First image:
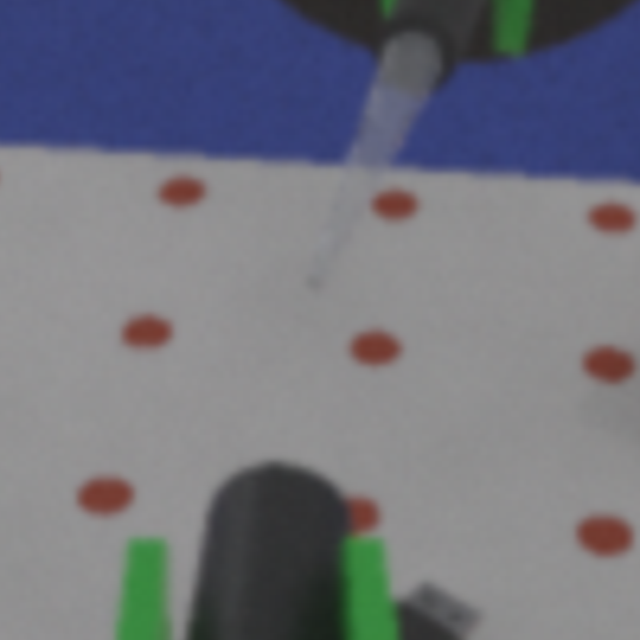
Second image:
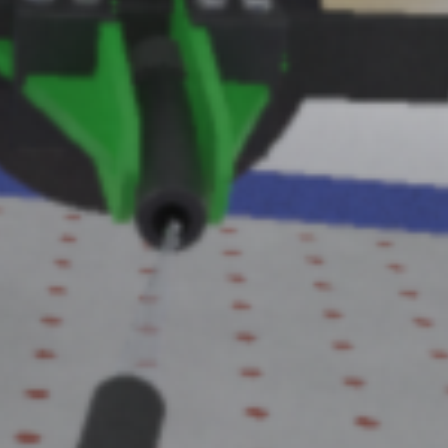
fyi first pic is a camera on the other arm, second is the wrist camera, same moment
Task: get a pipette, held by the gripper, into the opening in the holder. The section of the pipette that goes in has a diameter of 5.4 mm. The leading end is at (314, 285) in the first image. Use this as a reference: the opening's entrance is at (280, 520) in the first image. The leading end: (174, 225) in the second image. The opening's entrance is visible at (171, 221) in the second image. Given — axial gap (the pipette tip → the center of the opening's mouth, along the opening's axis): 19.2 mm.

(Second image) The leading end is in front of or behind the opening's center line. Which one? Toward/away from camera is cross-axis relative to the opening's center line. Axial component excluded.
In front

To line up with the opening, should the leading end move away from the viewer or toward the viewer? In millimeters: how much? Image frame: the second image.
8.8 mm away

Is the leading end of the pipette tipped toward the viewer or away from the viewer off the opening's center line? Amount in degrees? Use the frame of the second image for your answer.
2° away

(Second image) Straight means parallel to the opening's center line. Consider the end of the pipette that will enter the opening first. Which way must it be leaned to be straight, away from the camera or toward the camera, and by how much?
Toward the camera, 2°

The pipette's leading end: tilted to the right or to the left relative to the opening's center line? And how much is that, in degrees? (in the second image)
9° right

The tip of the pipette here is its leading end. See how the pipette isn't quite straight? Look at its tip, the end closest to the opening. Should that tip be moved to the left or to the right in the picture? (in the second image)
Left

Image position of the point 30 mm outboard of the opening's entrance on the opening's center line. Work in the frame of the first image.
(306, 312)

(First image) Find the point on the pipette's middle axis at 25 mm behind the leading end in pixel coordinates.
(375, 146)

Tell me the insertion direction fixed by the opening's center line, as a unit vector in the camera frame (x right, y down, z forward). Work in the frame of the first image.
[-0.08, 0.58, -0.81]

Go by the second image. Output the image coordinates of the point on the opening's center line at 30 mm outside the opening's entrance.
(179, 324)

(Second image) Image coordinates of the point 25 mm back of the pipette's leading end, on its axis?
(151, 316)

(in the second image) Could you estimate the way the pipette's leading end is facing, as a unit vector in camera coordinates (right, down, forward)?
[0.16, -0.58, 0.80]

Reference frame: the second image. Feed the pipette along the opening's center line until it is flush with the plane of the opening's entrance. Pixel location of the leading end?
(169, 165)

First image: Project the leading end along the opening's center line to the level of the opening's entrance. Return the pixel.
(297, 419)

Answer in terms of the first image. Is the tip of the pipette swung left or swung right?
It's swung left.

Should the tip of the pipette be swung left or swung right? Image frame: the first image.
It should be swung right.
